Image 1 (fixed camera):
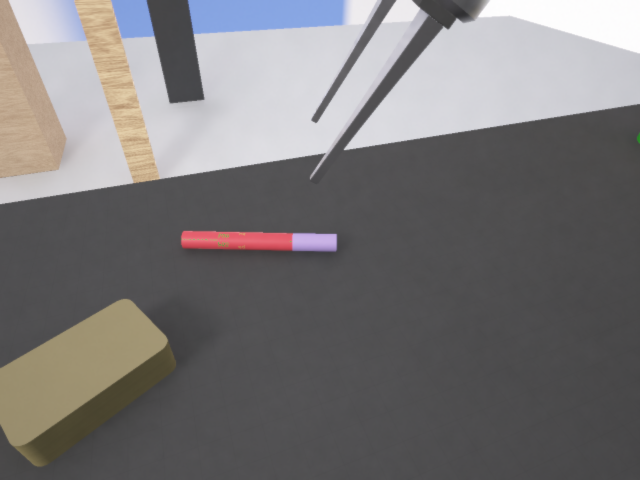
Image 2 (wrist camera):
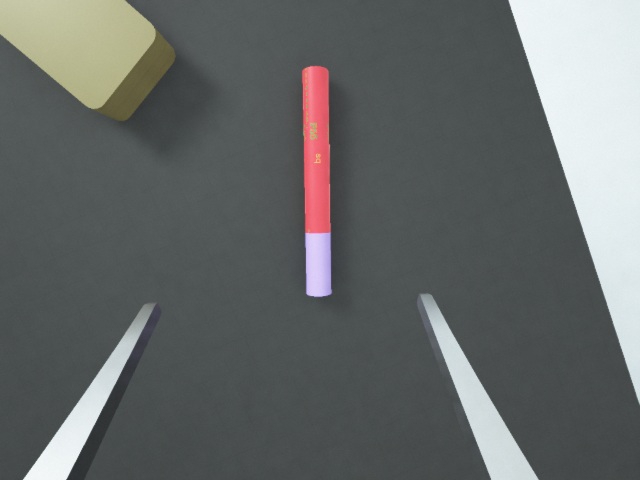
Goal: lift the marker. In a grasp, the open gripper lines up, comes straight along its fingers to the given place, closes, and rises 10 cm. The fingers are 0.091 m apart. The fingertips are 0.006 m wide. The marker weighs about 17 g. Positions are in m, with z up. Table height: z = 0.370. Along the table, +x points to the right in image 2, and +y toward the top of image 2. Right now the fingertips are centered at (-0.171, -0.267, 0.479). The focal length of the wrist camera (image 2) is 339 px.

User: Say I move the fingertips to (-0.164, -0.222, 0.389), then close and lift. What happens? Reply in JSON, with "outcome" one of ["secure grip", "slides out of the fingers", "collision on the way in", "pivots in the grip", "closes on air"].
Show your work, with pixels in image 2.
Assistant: Open fingertips: (235, 191) and (385, 187)
Their height above the table: 0.019 m
Way in: clear.
Between the pads: nothing. They close 0.002 m short of it.
Answer: {"outcome": "closes on air"}

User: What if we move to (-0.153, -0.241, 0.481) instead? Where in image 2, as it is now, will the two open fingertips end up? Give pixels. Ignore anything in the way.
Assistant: (205, 233) and (470, 225)

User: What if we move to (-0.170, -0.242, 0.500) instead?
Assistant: (123, 242) and (443, 232)

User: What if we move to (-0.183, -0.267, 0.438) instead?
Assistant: (173, 282) and (366, 275)

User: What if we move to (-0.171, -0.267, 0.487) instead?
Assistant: (148, 313) and (425, 304)
